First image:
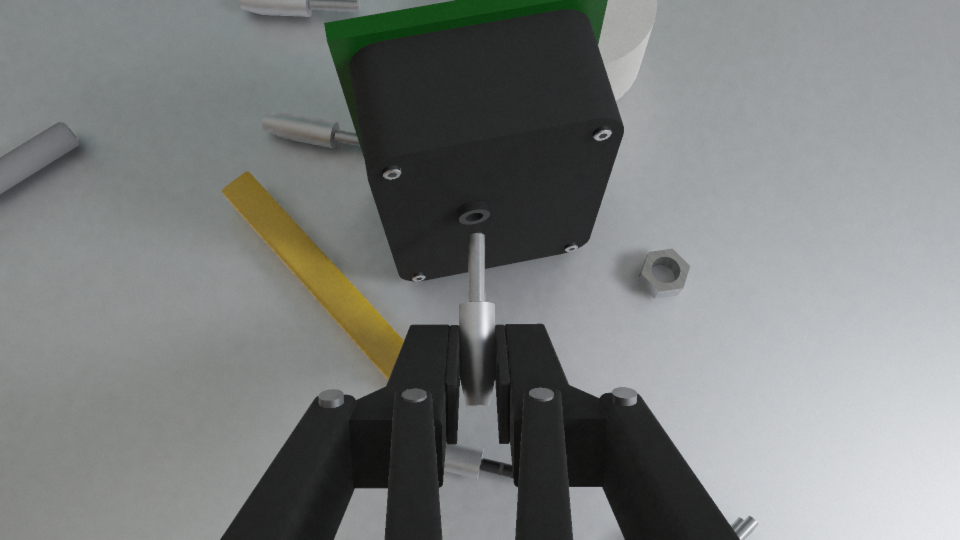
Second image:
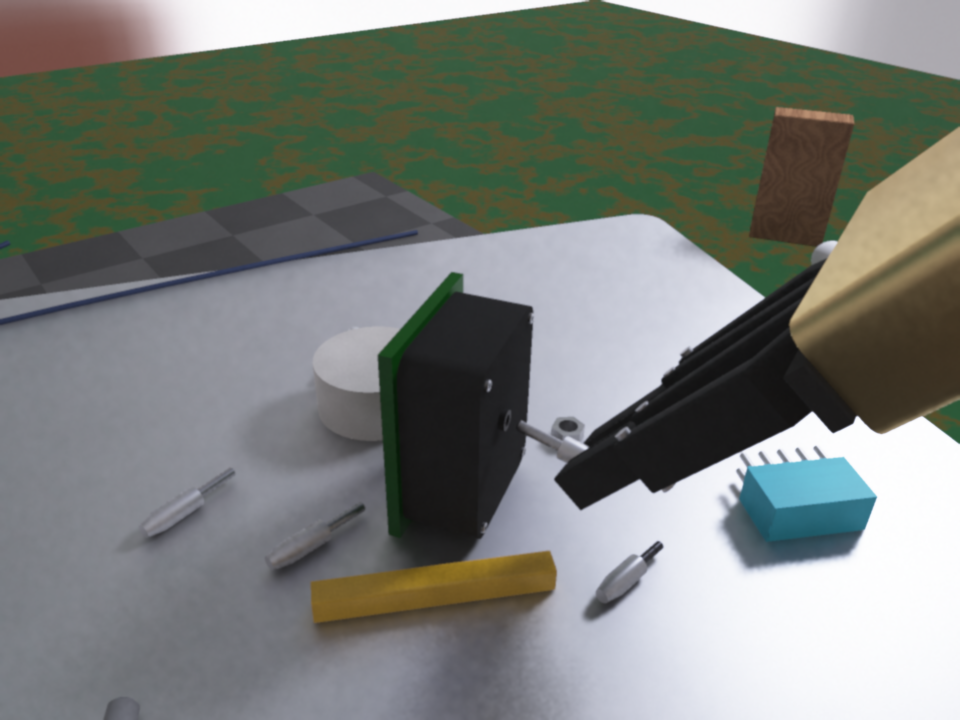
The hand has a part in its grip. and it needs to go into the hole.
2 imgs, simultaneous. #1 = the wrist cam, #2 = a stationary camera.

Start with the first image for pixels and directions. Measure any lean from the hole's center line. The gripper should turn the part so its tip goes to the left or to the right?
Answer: So the tip goes to the left.
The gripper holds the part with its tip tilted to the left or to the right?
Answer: The tip is tilted to the right.
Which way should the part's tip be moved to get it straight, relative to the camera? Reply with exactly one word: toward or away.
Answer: away
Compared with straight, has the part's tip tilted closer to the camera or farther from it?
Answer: Closer to the camera.
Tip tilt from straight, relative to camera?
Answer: 6.7° toward the camera.
